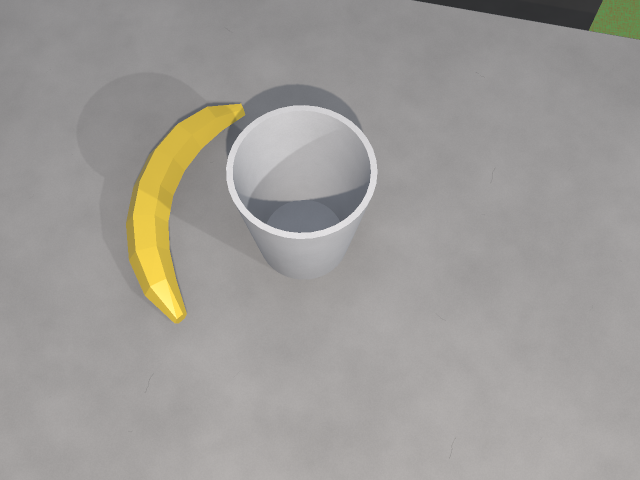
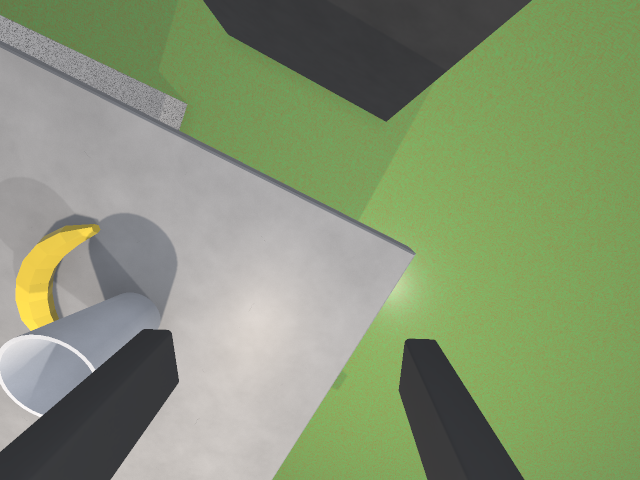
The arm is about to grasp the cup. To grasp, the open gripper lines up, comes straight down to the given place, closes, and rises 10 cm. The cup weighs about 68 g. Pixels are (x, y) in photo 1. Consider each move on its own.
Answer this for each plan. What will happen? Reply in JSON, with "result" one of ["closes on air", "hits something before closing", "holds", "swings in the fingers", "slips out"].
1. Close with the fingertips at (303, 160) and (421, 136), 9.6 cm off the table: {"result": "closes on air"}
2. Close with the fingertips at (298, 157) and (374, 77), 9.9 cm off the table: {"result": "closes on air"}
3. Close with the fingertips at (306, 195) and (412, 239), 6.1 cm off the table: {"result": "holds"}
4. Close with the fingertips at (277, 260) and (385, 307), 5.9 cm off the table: {"result": "hits something before closing"}
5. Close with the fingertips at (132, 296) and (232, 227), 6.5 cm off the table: {"result": "hits something before closing"}
